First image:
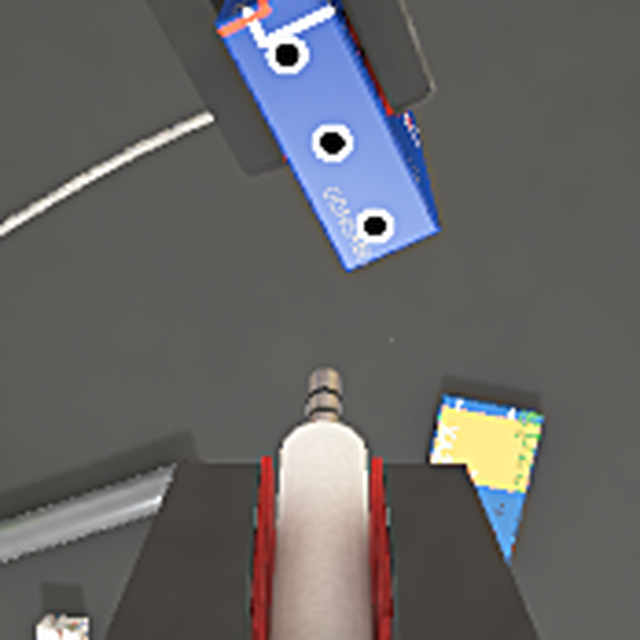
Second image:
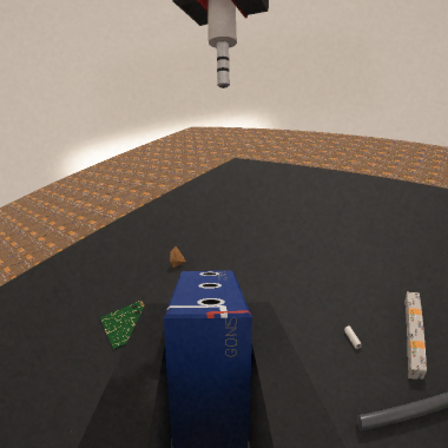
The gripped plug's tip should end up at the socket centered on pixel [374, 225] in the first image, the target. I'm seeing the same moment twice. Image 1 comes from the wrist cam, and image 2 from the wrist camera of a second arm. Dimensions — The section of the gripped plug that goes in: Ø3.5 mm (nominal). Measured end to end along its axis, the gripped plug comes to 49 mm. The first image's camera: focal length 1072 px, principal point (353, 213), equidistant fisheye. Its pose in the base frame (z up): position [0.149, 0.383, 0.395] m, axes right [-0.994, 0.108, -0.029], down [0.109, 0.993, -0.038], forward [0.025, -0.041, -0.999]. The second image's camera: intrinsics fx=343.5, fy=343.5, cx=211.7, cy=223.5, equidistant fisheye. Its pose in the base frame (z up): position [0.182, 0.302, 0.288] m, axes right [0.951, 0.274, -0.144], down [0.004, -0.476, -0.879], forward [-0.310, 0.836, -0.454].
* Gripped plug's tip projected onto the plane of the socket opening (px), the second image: (226, 279)
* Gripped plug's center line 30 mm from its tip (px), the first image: (322, 566)
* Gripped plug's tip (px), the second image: (223, 86)
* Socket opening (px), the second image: (209, 274)
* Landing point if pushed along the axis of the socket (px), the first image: (326, 194)
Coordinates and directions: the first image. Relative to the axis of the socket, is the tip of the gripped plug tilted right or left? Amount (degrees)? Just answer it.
0 deg
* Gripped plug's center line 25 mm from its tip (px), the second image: (221, 11)
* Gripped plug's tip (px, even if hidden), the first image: (325, 380)
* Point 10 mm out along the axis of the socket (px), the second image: (209, 240)
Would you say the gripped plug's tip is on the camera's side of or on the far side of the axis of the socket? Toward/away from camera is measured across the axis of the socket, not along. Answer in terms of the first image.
Camera's side
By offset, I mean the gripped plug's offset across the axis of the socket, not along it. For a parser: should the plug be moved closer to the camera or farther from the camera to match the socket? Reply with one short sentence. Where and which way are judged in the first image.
It should be moved farther from the camera.
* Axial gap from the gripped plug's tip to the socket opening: 53.1 mm
